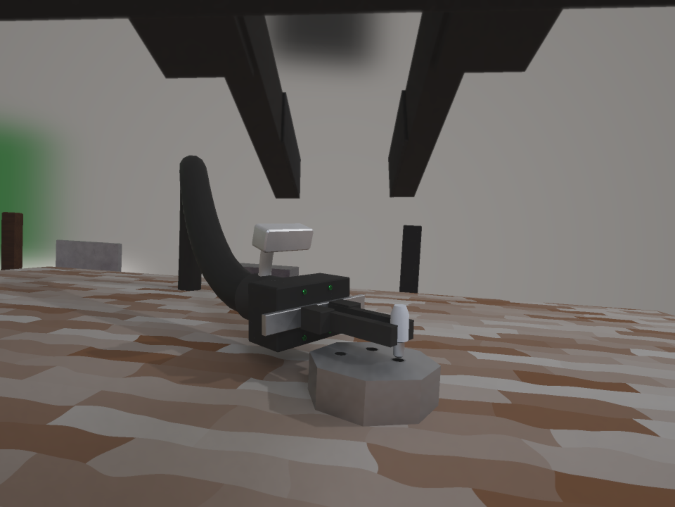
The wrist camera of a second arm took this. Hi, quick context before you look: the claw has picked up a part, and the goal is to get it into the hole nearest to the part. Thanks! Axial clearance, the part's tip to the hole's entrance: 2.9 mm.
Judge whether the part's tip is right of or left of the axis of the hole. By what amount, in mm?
0 mm
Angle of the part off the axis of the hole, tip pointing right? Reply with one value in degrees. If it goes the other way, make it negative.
2
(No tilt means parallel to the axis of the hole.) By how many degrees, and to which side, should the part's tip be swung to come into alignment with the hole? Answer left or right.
2 degrees, left
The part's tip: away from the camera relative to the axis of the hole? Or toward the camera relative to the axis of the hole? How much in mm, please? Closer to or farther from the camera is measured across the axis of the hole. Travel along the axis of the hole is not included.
Hard to tell from this view: probably between 6 mm toward and 6 mm away. A closer look or another angle would help.
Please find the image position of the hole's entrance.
(398, 360)
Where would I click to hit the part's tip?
(398, 356)
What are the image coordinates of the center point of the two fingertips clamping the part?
(402, 333)
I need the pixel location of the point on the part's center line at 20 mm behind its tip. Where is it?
(399, 332)
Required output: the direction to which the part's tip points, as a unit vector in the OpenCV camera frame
[-0.01, 1.00, 0.10]
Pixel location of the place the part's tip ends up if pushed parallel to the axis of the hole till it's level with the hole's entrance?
(398, 360)
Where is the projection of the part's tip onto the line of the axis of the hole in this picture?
(398, 356)
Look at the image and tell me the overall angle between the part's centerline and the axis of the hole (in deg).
4
